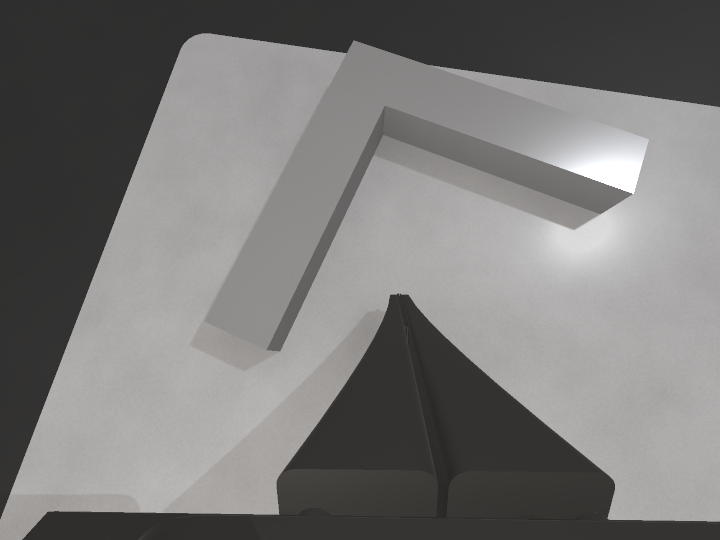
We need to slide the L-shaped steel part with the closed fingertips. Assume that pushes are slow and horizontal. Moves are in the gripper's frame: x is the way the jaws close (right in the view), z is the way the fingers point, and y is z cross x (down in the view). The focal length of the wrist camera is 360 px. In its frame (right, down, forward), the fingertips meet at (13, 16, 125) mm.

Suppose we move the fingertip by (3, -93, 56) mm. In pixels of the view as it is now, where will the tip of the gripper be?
(399, 57)

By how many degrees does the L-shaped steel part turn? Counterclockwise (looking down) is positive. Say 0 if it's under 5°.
0
